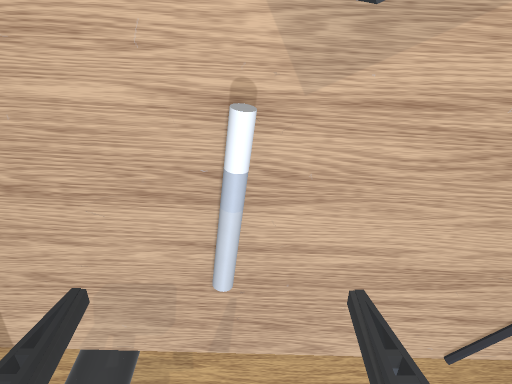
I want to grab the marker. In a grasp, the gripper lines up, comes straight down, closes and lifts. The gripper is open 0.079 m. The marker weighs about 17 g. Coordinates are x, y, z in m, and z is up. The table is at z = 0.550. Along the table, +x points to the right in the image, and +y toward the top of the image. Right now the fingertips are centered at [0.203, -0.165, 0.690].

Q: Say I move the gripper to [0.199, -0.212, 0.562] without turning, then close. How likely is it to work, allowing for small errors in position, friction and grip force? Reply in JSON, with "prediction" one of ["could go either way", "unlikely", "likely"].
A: {"prediction": "could go either way"}

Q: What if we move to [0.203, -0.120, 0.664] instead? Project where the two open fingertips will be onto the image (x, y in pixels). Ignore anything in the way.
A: [89, 125] and [346, 127]

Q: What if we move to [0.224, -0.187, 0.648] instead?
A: [187, 261] and [369, 262]

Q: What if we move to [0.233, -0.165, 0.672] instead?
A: [195, 257] and [423, 259]

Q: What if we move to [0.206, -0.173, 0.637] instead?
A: [146, 219] and [326, 221]

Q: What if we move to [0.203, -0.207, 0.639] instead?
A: [149, 282] and [313, 283]

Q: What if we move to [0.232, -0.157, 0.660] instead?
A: [196, 218] and [413, 220]

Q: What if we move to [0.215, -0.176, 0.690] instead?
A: [135, 319] and [382, 321]
